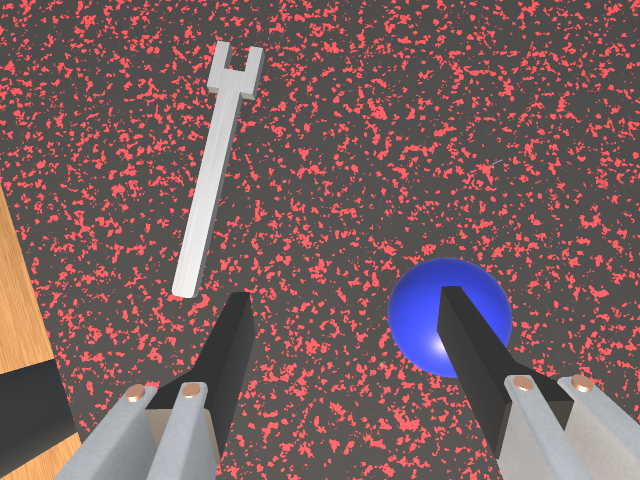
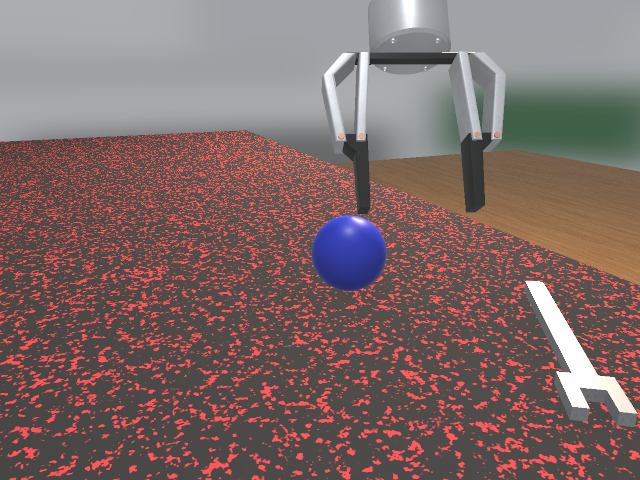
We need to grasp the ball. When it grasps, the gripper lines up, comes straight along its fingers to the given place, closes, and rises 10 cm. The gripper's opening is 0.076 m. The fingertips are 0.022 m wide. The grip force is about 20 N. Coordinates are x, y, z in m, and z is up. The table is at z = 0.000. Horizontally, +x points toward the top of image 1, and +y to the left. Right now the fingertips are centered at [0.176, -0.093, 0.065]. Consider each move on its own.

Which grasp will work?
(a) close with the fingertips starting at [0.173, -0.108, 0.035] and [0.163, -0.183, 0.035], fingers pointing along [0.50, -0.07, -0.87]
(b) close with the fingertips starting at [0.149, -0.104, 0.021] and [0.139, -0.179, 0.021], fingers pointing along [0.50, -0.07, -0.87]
(a)

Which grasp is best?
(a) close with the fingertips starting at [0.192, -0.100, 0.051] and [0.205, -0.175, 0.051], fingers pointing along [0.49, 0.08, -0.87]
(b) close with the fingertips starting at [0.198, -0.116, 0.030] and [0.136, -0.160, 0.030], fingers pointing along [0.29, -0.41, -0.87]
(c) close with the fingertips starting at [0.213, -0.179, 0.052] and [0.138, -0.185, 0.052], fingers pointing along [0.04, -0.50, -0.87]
(b)

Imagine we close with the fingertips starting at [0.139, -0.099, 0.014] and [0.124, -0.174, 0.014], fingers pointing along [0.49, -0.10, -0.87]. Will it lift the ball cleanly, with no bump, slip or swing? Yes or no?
No

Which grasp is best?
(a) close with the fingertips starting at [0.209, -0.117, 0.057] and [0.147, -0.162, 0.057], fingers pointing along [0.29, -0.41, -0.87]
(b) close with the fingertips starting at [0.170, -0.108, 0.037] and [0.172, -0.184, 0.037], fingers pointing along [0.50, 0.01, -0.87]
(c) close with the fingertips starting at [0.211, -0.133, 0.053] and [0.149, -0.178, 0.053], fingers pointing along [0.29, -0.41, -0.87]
(b)

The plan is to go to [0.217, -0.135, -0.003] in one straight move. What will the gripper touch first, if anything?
The ball

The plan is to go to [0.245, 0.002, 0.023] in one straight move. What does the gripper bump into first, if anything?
Nothing

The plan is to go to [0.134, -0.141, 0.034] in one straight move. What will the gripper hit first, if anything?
The ball
